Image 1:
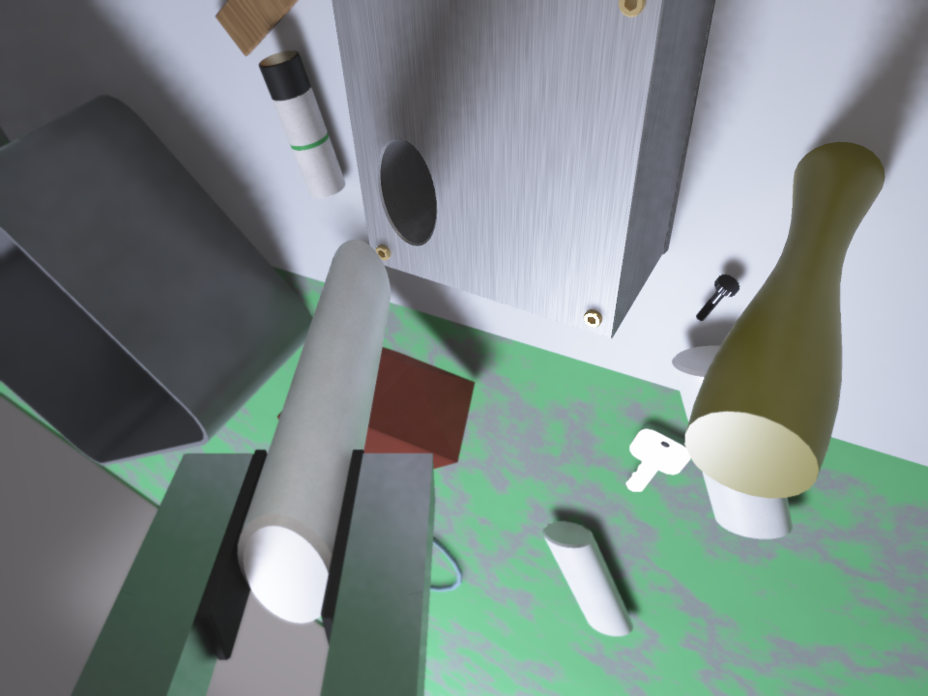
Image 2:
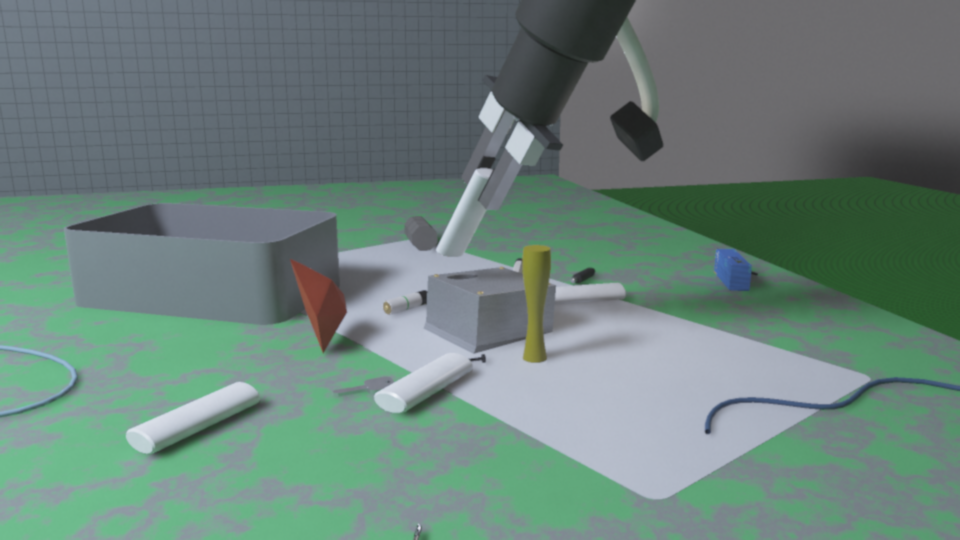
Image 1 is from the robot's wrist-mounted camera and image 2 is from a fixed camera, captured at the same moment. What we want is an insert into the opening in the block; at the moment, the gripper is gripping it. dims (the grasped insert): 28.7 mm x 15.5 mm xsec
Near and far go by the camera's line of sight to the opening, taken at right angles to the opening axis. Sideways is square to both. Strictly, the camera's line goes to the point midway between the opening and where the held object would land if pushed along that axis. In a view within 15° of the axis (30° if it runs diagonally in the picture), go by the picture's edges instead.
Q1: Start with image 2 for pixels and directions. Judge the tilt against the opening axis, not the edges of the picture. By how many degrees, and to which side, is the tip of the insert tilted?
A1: 20.7° to the left
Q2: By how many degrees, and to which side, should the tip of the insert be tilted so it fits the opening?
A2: 20.7° to the right
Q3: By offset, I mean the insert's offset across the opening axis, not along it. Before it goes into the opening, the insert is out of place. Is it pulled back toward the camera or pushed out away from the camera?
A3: Pulled back
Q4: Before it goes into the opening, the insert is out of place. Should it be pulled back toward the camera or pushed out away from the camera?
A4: Pushed out
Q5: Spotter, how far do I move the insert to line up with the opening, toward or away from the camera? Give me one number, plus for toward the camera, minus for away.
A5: -8 mm
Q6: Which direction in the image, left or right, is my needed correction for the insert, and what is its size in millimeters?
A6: Right, 13 mm
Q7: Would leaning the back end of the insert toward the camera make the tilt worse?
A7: Yes
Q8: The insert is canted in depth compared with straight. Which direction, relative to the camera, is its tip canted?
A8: Away from the camera
